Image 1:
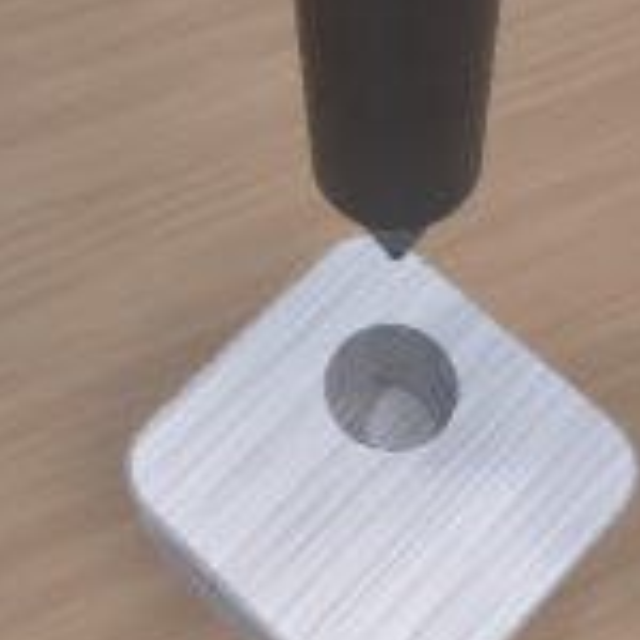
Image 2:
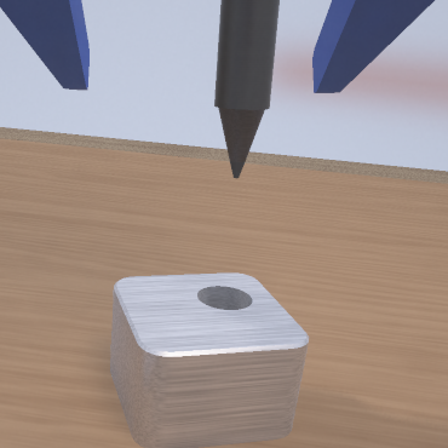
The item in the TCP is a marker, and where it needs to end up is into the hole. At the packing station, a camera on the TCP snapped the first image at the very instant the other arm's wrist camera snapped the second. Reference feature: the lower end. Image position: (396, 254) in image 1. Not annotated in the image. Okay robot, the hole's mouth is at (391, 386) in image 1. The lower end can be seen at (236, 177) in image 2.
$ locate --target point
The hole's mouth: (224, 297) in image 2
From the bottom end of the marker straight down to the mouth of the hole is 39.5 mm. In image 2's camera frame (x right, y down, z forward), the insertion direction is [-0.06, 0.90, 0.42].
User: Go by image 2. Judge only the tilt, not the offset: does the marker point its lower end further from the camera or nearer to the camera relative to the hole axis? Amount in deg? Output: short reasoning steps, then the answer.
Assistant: If it were straight, the marker would be seen about 76° from end-on
It's seen about 79° from end-on
Its rear end leans 79 - 76 = 3° further from the camera, so its lower end points nearer to the camera
Answer: 3° nearer
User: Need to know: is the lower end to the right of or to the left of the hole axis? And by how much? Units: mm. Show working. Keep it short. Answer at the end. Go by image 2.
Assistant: Lower end at (236, 177), hole at (224, 297)
Gap along the axis ≈ 39.5 mm
Pushed straight in, it lands at (221, 294)
Its miss has a component of 3.3 px to the left
Scale that way ≈ 3.05 px/mm
Offset = 3.3 / 3.05 = 1.1 mm
Answer: 1.1 mm left
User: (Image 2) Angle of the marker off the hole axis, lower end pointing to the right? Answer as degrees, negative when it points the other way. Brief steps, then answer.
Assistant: Lower end at (236, 177)
30 mm back along its center line: (244, 74)
If it were straight, that would be at (248, 74)
The difference has a component of 4.6 px to the left
At about 3.51 px/mm, that's 4.6 / 3.51 = 1.3 mm
Its rear end leans asin(1.3 / 30) = 2° that way, so its lower end points to the right
Answer: 2
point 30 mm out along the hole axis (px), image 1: (407, 300)
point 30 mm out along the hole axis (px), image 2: (235, 210)
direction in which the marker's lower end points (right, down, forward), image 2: [-0.03, 0.93, 0.36]
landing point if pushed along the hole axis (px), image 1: (377, 375)
